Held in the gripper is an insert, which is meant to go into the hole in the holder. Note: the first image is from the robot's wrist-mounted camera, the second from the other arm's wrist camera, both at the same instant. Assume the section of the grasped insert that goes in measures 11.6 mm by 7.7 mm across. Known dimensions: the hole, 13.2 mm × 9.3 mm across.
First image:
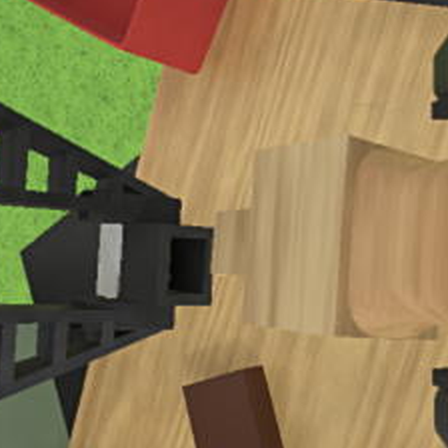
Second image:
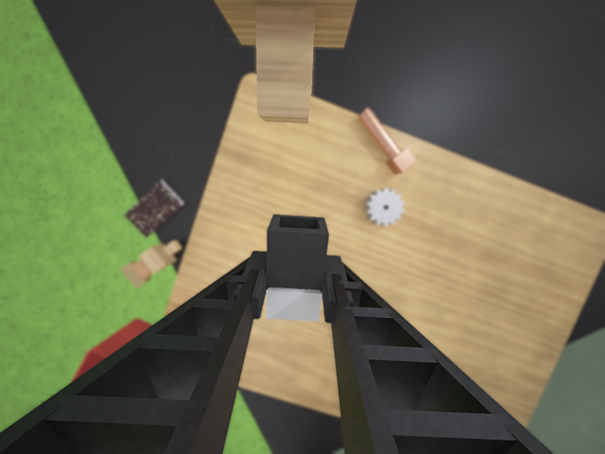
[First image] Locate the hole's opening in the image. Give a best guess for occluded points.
x=187, y=265
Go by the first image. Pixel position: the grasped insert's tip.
x=228, y=244
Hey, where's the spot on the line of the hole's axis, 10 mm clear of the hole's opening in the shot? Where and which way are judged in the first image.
x=211, y=267
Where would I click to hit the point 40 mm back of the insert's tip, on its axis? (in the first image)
x=403, y=243
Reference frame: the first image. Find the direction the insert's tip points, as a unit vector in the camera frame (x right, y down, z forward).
[-0.64, 0.01, 0.77]
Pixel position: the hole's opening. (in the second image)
x=298, y=222
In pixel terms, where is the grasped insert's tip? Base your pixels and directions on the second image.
x=285, y=120
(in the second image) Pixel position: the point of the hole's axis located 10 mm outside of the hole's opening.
x=300, y=191
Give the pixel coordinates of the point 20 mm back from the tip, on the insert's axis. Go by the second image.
x=287, y=15
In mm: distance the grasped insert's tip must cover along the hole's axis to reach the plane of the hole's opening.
29 mm
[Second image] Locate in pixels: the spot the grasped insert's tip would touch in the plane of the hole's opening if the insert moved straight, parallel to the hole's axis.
x=281, y=231
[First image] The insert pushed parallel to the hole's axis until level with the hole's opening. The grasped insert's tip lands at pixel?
x=156, y=242
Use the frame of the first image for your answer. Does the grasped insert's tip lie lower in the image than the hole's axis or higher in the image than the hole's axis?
higher
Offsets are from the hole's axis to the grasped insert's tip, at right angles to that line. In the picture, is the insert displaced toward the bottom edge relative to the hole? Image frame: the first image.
No
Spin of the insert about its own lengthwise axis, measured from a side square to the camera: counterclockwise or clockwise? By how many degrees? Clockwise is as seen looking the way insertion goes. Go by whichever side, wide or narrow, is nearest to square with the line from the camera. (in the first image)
clockwise, 6°
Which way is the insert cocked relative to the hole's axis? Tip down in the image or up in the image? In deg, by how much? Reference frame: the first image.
down, 1°
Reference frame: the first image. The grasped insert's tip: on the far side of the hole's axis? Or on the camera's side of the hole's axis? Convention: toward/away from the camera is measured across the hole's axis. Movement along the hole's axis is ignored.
camera's side
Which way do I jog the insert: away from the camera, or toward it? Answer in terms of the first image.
away
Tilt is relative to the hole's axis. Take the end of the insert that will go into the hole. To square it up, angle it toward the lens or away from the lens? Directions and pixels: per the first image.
Away from the lens
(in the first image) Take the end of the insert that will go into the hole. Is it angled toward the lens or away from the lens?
Toward the lens
